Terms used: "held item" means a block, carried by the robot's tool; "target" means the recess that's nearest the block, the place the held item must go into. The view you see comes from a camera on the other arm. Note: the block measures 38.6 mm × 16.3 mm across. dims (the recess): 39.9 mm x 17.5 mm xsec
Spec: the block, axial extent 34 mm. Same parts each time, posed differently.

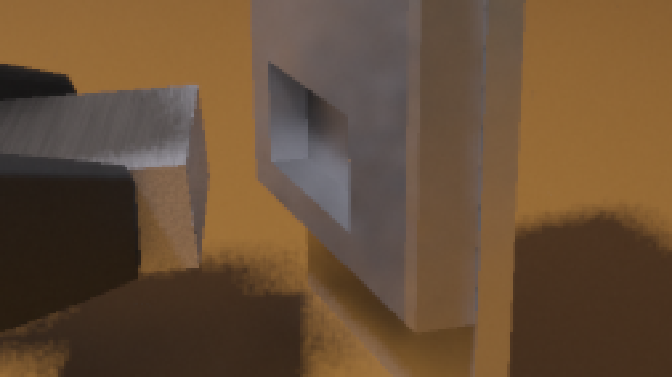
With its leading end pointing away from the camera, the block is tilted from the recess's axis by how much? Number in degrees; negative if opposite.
-18
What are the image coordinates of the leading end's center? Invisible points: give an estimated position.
(198, 170)
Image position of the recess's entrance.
(306, 141)
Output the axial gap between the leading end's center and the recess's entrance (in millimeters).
16.5 mm

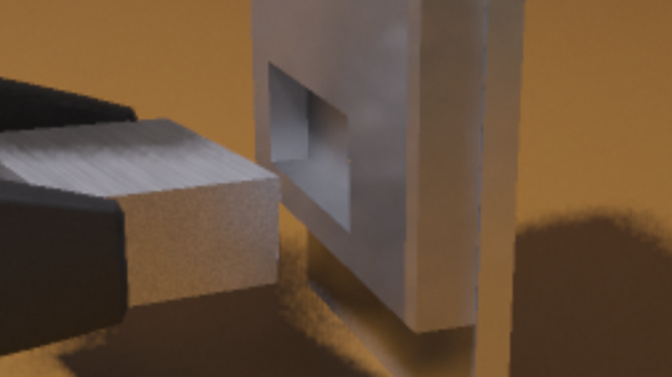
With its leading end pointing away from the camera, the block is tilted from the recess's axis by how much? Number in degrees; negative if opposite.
12
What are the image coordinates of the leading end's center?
(219, 195)
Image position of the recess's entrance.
(306, 141)
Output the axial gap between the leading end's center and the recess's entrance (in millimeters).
14.3 mm

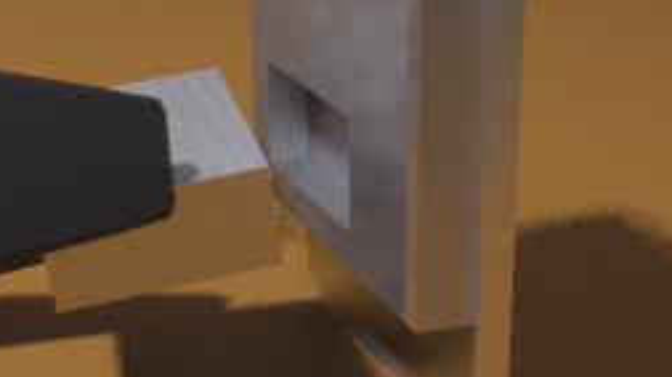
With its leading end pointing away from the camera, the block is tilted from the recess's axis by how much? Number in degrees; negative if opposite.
-7
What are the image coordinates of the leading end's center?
(248, 160)
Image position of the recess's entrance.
(306, 141)
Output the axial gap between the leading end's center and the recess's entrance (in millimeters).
9.5 mm

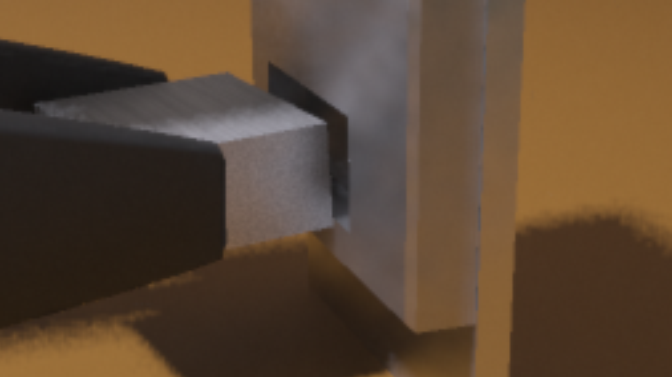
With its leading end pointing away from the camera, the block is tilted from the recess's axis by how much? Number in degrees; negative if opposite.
6
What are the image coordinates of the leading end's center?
(277, 144)
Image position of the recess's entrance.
(306, 141)
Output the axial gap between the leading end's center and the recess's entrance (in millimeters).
2.9 mm

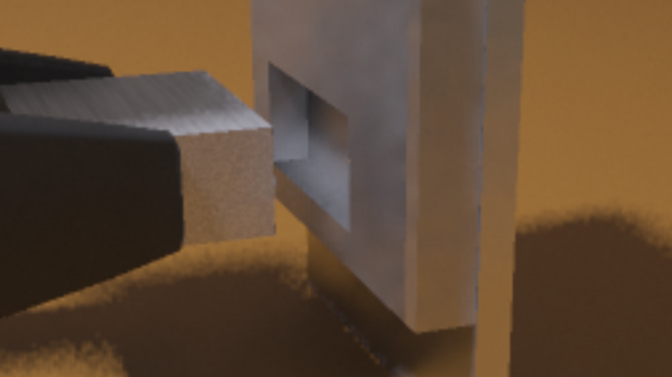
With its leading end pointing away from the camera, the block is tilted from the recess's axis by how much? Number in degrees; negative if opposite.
0
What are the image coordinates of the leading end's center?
(238, 147)
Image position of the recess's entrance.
(306, 141)
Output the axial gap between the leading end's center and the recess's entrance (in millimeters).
11.1 mm

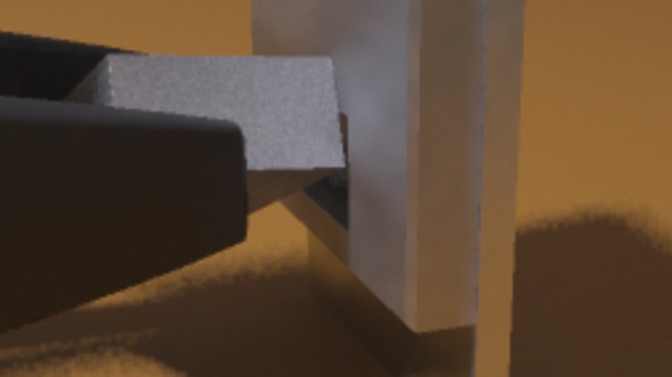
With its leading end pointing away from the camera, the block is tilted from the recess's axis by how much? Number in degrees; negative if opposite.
8
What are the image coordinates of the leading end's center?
(285, 143)
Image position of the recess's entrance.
(306, 141)
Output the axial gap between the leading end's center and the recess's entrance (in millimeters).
3.3 mm

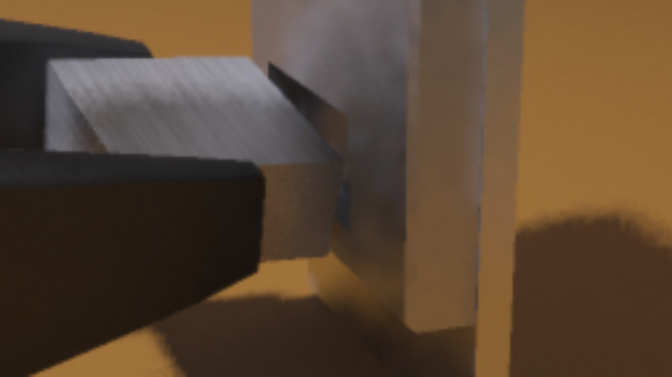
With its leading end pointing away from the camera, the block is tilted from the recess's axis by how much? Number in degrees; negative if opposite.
7
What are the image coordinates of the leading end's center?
(286, 152)
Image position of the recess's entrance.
(306, 141)
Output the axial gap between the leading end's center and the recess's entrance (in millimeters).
2.7 mm

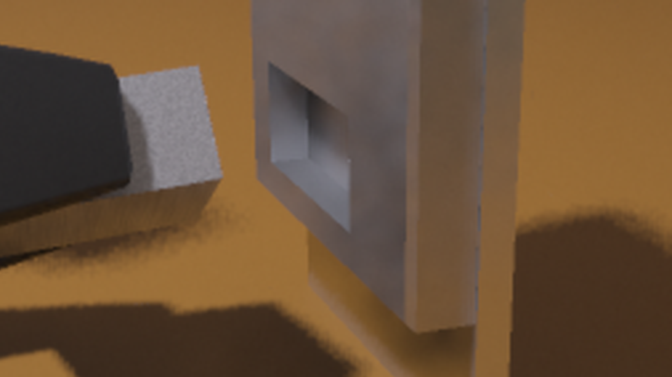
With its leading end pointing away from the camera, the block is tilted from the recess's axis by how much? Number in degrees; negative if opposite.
-5
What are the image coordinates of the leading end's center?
(197, 149)
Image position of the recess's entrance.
(306, 141)
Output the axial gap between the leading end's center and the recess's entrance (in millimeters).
17.5 mm
